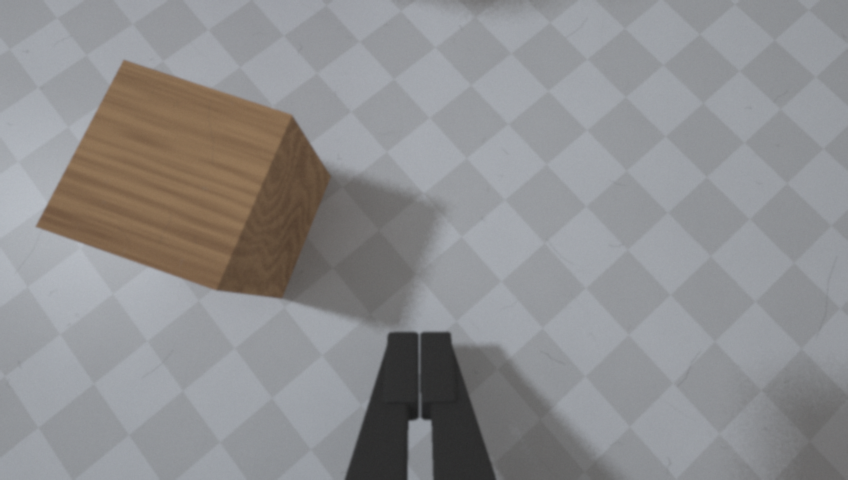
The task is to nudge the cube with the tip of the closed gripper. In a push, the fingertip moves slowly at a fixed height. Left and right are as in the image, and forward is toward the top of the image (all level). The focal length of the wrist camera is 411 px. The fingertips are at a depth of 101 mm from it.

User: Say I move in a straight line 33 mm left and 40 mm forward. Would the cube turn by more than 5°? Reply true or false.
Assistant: true
